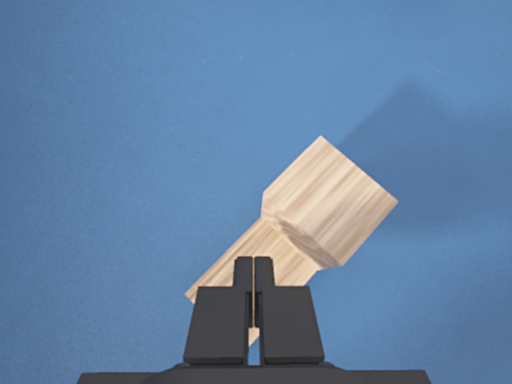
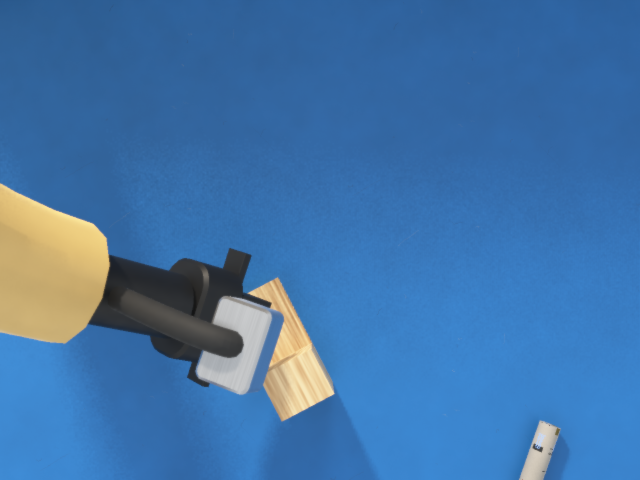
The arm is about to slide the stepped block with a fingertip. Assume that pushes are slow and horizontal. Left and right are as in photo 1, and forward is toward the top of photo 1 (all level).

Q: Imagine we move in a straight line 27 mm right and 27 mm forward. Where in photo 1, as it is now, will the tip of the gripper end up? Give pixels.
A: (316, 210)

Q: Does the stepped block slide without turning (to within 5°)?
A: Yes

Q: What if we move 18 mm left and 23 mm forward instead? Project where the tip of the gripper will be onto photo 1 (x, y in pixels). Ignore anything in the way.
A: (211, 219)

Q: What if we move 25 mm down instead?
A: (253, 275)

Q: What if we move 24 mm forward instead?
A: (253, 217)

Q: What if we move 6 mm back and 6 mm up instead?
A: (253, 288)

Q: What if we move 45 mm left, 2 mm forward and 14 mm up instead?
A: (132, 266)

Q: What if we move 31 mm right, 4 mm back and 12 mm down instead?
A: (322, 284)

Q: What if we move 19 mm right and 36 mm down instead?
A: (289, 275)

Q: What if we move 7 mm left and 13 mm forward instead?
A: (236, 243)
